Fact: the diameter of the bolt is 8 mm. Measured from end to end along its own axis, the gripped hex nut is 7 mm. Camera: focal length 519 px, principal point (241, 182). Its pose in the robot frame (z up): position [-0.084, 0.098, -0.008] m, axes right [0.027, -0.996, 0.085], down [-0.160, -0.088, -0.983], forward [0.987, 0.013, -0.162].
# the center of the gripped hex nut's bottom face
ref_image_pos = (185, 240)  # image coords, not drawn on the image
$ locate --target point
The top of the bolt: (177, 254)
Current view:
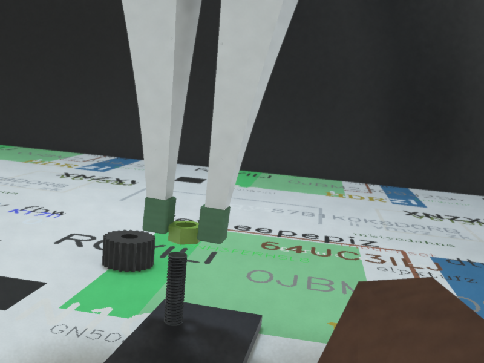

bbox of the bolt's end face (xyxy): [168, 251, 187, 257]
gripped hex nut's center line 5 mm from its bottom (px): (185, 228)
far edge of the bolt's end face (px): (178, 251)
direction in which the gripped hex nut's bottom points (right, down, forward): [-0.04, 0.99, 0.16]
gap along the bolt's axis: 3.9 mm
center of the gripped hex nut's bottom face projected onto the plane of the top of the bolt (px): (185, 249)
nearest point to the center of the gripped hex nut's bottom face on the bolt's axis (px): (178, 245)

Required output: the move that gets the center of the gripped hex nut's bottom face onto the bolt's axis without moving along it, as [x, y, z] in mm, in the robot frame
[-7.8, 1.9, 0.0]

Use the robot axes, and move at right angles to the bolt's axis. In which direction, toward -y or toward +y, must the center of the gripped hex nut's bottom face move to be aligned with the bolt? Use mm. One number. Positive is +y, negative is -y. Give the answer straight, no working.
1.9

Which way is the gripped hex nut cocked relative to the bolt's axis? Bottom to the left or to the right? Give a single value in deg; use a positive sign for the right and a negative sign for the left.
2

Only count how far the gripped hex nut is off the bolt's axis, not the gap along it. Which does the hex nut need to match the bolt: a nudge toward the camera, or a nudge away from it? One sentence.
It needs a nudge toward the camera.

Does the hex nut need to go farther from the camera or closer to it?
Closer to the camera, by 7.5 mm.

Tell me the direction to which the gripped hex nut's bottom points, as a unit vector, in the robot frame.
[0.00, -0.04, -1.00]

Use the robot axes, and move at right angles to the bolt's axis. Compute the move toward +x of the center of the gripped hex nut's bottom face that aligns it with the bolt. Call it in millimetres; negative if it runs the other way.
-7.8
